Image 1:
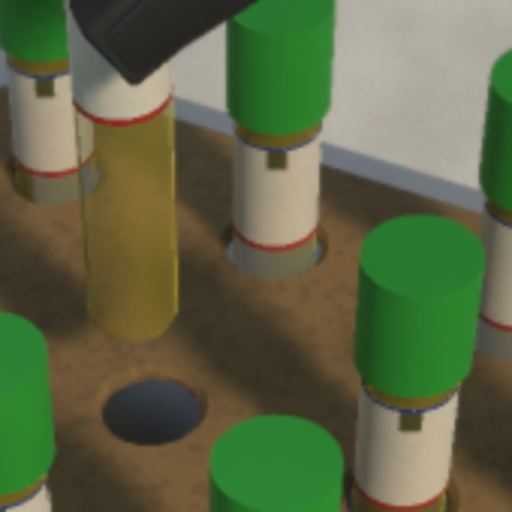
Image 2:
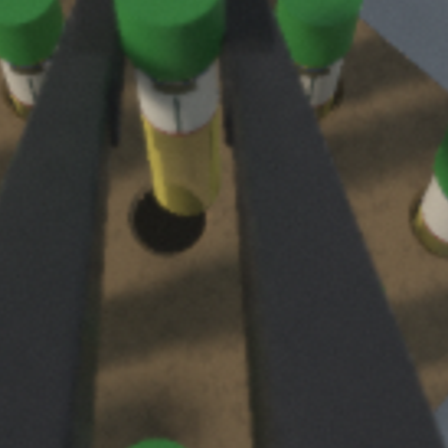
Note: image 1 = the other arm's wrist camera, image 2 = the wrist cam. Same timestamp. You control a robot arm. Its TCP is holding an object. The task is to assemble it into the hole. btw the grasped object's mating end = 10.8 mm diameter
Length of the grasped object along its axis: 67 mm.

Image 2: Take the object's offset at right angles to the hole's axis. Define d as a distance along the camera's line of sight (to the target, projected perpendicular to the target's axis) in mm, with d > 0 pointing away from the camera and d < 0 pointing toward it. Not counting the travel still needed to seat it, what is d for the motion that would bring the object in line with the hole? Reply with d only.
-0.8
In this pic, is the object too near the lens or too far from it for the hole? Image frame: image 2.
Too far
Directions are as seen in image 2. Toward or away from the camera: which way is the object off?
Away from the camera
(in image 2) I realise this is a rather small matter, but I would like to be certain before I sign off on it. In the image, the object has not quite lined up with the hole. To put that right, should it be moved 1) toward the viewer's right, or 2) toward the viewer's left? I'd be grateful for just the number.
2
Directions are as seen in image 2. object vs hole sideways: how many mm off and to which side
3.1 mm, right
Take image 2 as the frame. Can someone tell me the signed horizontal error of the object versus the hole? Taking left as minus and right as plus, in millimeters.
+3.1 mm
